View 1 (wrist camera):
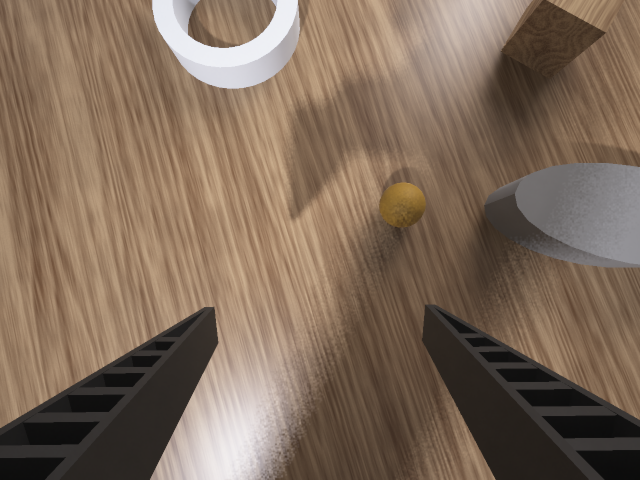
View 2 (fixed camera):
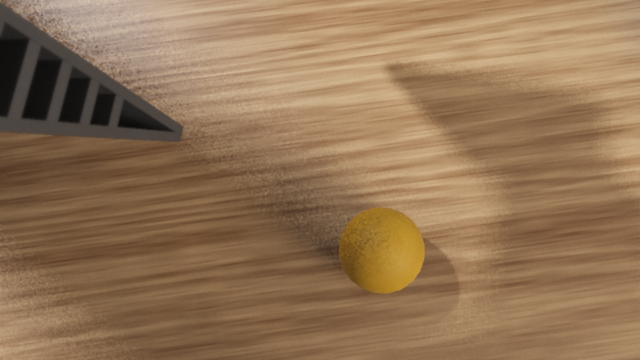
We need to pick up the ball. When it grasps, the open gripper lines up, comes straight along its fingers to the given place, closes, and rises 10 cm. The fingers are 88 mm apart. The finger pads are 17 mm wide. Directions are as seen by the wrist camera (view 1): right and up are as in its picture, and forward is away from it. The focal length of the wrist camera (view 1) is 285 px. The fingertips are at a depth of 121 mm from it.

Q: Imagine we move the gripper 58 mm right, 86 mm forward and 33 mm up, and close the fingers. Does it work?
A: No.

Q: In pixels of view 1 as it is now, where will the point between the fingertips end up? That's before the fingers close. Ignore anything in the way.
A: [399, 243]
